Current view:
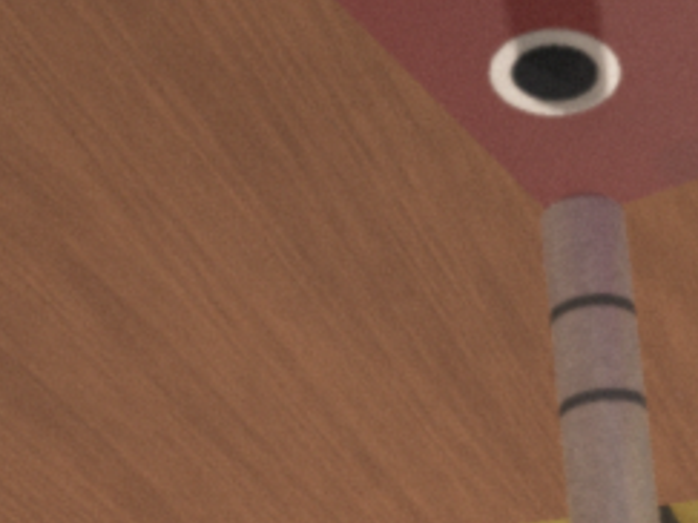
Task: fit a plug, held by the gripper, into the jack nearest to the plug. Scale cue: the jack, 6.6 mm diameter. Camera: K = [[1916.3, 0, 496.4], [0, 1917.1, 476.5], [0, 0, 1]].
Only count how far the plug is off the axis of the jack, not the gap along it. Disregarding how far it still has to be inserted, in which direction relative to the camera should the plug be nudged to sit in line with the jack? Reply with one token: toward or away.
toward

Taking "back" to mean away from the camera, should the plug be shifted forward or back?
forward

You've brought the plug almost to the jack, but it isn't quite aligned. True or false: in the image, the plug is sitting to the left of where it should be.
False

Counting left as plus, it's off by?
-2.0 mm

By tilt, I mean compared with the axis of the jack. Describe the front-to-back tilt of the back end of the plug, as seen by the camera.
Leaning away from the camera

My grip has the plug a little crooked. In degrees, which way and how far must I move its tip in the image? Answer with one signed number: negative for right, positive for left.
-5°
